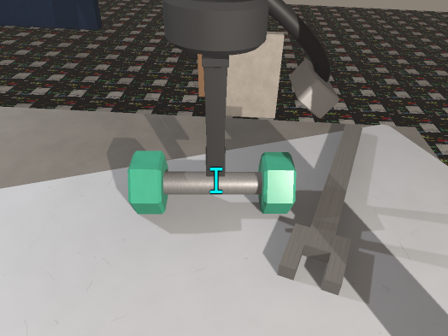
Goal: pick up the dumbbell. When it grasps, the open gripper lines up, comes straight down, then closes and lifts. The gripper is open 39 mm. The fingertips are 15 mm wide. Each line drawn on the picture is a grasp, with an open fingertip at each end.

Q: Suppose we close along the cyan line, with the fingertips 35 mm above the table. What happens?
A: It slips out of the fingers as they lift.
